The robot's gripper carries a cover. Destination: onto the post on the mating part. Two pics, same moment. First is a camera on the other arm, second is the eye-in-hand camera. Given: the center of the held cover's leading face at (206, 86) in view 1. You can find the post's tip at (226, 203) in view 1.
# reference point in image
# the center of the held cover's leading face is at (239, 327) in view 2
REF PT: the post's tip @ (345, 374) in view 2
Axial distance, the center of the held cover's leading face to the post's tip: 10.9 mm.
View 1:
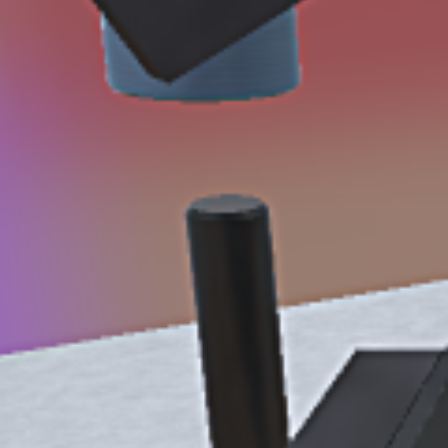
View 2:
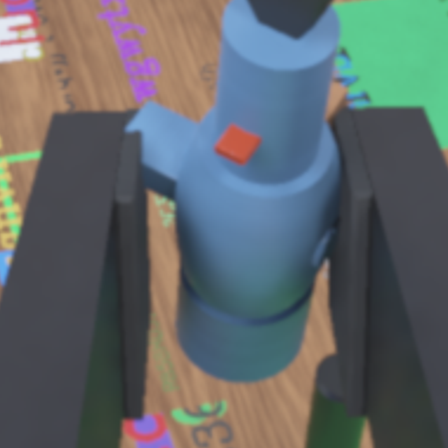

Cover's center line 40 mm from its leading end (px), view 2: (279, 39)
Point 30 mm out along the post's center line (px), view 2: (377, 196)
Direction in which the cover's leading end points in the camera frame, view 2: [-0.06, 0.55, 0.83]
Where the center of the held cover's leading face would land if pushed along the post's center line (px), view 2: (236, 384)
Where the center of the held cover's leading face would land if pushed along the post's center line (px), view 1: (222, 245)
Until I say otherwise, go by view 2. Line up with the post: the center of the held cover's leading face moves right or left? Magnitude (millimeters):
Right, 10.7 mm
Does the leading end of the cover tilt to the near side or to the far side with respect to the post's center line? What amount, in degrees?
0°
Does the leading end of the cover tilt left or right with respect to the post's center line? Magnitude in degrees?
Left, 2°
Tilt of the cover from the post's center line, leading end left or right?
Left
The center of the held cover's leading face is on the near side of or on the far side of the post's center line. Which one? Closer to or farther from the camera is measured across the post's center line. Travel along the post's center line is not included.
Near side
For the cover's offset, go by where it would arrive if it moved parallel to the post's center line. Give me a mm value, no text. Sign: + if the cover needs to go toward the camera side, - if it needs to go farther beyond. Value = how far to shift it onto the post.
-2.7
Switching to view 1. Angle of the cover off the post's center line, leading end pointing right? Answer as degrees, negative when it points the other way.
-1
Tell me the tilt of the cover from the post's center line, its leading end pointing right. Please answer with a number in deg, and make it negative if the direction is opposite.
-1
